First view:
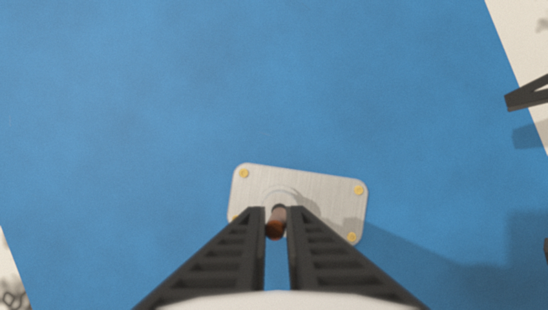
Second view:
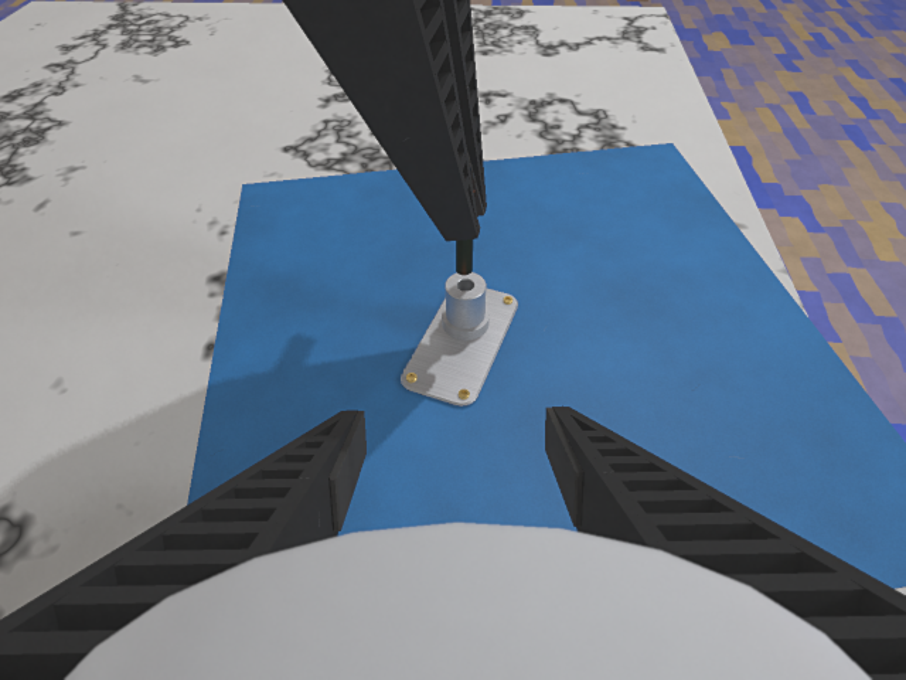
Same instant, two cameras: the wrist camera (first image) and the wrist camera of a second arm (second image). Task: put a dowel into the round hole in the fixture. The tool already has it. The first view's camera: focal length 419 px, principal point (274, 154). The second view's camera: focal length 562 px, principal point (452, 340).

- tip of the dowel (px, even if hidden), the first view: (279, 215)
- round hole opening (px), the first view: (279, 211)
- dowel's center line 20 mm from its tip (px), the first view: (277, 222)
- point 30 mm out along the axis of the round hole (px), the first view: (280, 221)
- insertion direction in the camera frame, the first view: [0.01, 0.01, 1.00]
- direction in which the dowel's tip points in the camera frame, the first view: [0.06, 0.01, 1.00]
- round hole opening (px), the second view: (465, 284)
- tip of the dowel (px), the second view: (464, 271)
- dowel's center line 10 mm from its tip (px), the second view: (464, 252)
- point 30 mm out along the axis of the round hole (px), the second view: (465, 229)
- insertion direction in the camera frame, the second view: [0.02, 0.66, 0.75]
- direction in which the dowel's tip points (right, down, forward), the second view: [0.00, 0.69, 0.72]
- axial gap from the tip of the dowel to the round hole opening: 7.6 mm
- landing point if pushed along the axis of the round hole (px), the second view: (464, 284)
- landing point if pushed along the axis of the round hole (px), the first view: (279, 213)

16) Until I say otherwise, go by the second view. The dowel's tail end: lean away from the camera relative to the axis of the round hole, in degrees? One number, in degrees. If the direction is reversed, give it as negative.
3

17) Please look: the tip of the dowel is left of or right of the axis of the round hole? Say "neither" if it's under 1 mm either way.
neither

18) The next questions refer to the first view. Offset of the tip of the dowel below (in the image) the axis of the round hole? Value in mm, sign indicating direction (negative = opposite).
0.7
